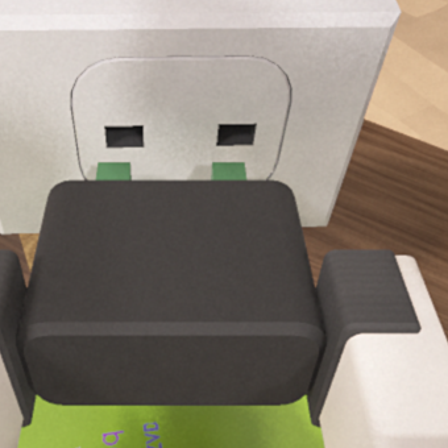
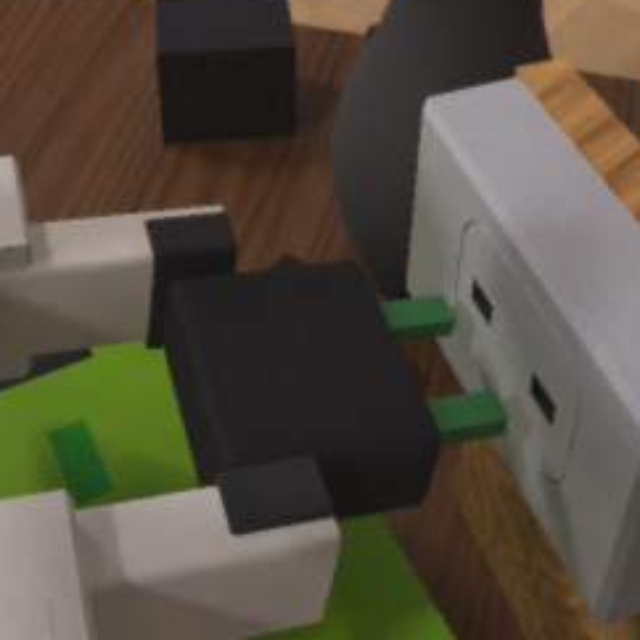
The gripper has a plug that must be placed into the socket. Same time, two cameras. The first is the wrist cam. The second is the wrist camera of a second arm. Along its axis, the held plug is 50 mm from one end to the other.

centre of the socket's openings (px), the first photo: (180, 136)
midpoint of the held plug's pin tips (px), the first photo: (171, 169)
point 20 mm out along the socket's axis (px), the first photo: (186, 209)
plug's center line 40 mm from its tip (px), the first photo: (171, 320)
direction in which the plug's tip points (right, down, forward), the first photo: [0.00, -0.77, 0.64]
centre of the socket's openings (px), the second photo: (510, 348)
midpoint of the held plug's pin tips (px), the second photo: (473, 361)
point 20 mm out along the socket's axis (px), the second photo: (403, 380)
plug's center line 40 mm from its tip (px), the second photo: (251, 395)
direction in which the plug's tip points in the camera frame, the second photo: [0.94, -0.06, 0.32]
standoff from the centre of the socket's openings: 5.7 mm
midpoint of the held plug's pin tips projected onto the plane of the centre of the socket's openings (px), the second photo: (503, 352)
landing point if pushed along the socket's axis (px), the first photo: (169, 149)
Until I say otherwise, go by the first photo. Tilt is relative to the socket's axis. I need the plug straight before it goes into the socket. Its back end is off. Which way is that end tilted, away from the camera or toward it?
Toward the camera.
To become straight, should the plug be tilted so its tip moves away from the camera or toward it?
It should be tilted so its tip moves toward the camera.
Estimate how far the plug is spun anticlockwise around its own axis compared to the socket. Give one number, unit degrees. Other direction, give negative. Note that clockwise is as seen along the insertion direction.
1
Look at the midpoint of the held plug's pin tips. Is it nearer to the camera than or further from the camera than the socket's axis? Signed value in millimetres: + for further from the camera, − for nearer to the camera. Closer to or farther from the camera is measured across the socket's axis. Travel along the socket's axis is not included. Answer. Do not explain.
3.1
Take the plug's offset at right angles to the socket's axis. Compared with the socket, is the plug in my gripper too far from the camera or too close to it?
It's too far from the camera.
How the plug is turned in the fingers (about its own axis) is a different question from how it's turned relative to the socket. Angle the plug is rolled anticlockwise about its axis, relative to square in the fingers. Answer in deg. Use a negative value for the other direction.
0
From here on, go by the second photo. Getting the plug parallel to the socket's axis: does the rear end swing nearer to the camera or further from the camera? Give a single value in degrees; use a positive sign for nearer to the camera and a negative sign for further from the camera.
-5
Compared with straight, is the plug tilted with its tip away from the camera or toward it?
It's tilted with its tip away from the camera.
